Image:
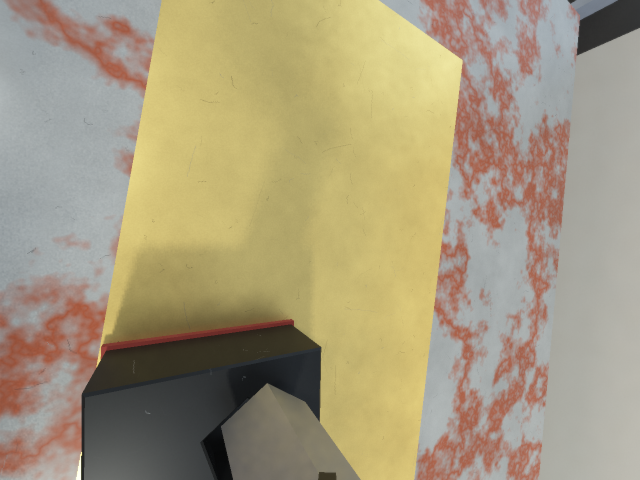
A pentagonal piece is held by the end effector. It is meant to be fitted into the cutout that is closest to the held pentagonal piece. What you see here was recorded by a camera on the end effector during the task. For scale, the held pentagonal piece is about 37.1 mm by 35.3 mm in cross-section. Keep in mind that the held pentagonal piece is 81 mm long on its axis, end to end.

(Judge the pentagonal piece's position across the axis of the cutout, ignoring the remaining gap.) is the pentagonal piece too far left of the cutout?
no

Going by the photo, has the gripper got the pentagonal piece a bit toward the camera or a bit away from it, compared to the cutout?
A bit toward the camera, 10.5 mm.

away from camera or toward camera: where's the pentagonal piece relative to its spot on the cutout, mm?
toward camera, 10.5 mm

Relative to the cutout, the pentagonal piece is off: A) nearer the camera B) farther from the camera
A

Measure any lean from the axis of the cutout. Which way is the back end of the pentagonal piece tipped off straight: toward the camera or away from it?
The back end is tipped away from the camera.
